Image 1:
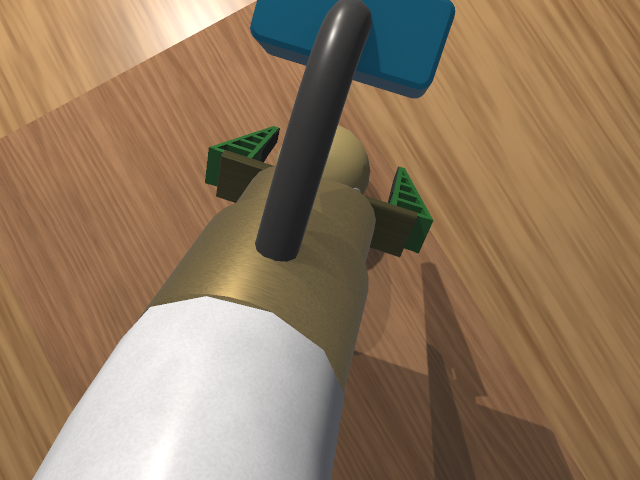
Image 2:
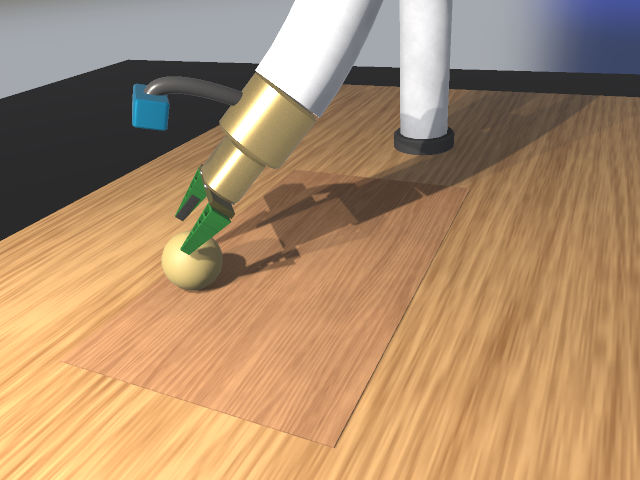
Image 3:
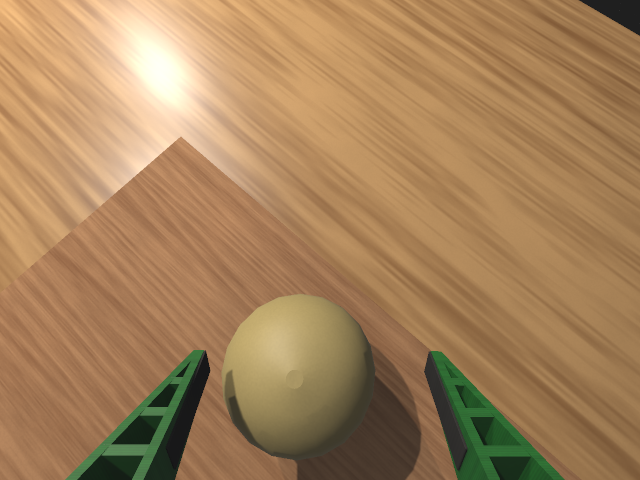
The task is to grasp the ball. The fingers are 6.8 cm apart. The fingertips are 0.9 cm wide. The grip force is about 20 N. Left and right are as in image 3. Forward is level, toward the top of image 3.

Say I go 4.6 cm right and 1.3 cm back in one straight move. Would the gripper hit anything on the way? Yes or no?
Yes
